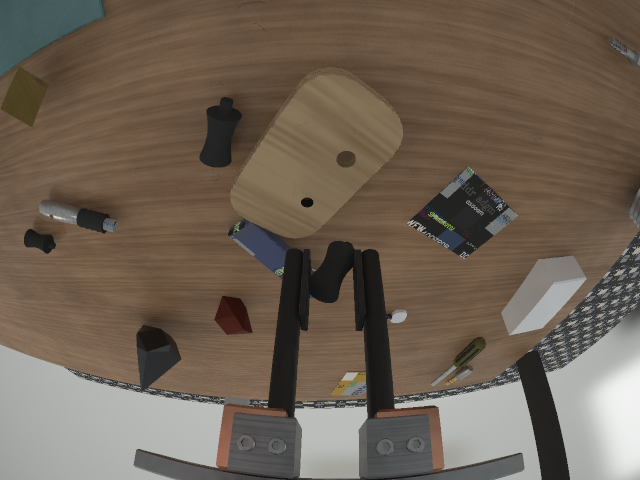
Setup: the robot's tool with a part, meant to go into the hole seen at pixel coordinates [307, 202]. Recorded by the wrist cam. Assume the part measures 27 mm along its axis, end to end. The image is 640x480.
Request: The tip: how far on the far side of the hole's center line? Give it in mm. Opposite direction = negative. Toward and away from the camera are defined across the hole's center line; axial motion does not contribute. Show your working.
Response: Tip at (348, 246), hole at (307, 202)
Gap along the axis ≈ 15.8 mm
Pushed straight in, it lands at (345, 220)
Its miss has a component of 20.4 px away from the camera
Scale that way ≈ 1.7 px/mm
Offset = 20.4 / 1.7 = 12.0 mm
So: 12.0
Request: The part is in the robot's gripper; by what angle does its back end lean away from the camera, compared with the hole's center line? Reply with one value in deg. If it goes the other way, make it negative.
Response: -6
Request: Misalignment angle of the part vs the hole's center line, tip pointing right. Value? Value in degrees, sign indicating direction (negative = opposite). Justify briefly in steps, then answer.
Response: Tip at (348, 246)
20 mm back along its center line: (328, 277)
If it were straight, that would be at (352, 284)
The difference has a component of 23.3 px left
At about 2.63 px/mm, that's 23.3 / 2.63 = 8.9 mm
Its back end leans asin(8.9 / 20) = 26° that way, so its tip points right
So: 26
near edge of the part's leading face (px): (348, 241)
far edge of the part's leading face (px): (347, 250)
